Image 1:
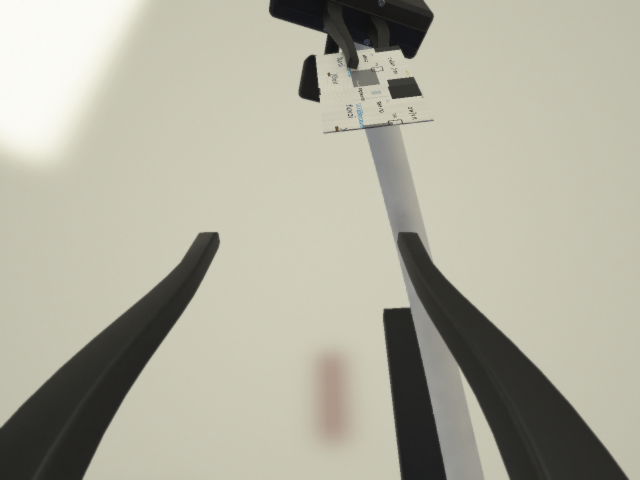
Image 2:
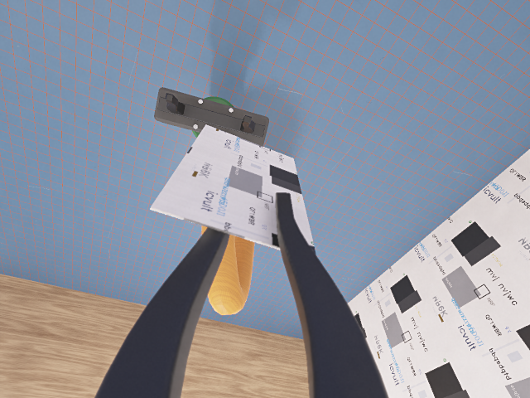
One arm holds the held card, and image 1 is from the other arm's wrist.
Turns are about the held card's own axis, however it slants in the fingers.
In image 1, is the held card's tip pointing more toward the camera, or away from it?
toward

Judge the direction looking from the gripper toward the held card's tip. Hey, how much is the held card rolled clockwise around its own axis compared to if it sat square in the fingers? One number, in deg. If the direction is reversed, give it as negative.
22

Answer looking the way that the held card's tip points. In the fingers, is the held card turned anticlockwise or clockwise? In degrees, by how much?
clockwise, 22°
